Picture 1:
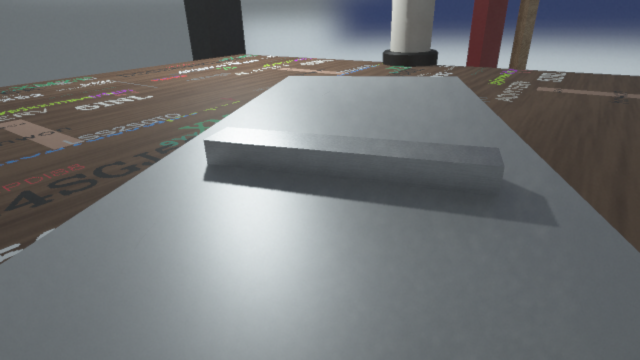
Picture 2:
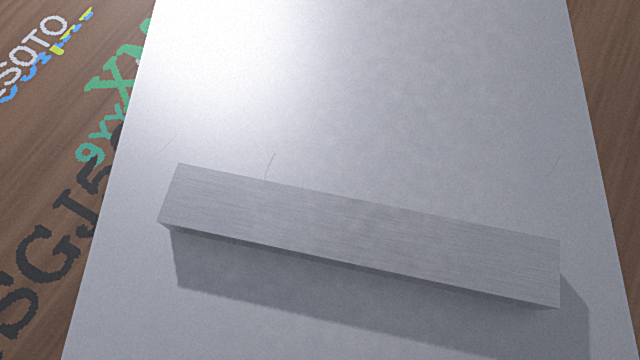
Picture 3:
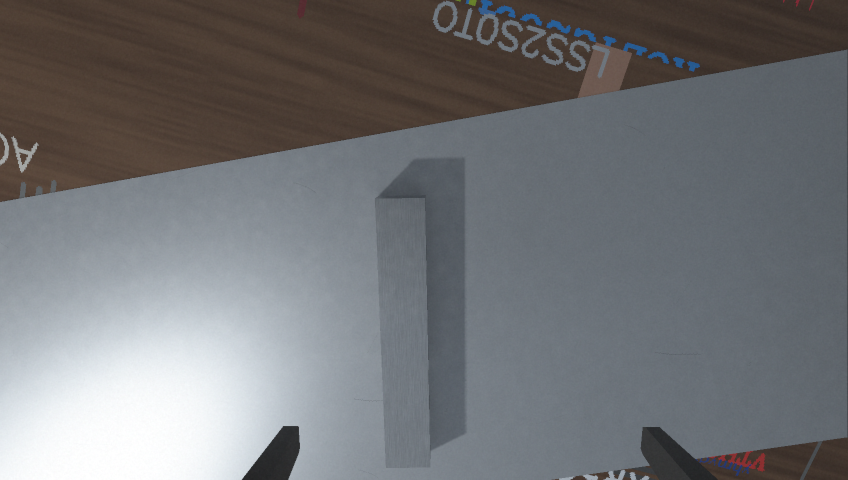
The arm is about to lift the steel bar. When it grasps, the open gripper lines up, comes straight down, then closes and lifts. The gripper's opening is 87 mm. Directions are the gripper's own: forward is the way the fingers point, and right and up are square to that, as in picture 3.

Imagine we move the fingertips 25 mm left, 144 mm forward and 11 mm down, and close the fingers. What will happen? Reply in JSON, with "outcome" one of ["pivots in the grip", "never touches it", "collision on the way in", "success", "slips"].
{"outcome": "success"}

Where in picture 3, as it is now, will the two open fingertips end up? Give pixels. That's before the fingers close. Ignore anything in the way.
(327, 300) and (479, 300)

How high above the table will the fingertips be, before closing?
5 mm

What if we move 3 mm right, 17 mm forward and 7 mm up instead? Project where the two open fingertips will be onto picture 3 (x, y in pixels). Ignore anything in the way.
(325, 378) and (628, 378)

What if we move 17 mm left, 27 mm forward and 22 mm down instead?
(272, 446) and (542, 447)

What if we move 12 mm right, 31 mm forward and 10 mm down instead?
(365, 407) and (632, 407)

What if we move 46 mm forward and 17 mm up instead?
(333, 311) and (585, 311)

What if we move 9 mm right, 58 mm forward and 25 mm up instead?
(363, 280) and (599, 280)
